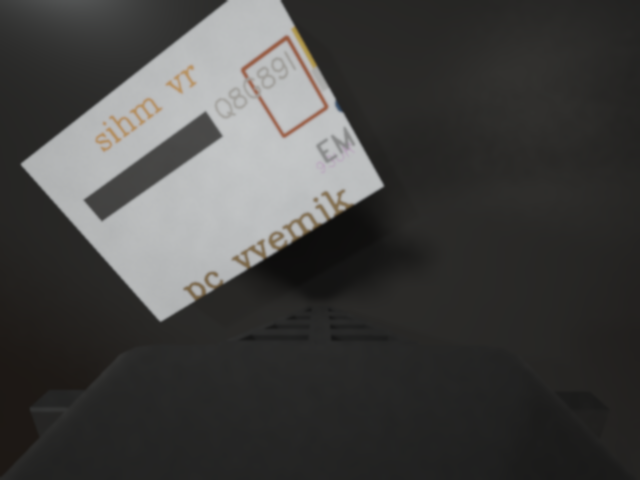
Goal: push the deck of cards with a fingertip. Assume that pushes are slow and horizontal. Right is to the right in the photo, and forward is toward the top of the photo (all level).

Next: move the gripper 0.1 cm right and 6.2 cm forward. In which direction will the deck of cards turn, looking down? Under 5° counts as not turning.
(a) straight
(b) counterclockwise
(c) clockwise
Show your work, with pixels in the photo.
The push goes from [319, 313] to [322, 145].
In the photo, it goes mostly up.
The center of mass is at [213, 172].
The push's line passes right of the center of mass.
Pushing up, right of the center of mass, turns it counterclockwise.
Answer: b

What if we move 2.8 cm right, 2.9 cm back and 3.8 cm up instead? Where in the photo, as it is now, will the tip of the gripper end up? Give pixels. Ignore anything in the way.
[414, 470]

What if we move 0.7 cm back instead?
[319, 328]

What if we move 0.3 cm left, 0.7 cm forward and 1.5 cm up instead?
[310, 319]
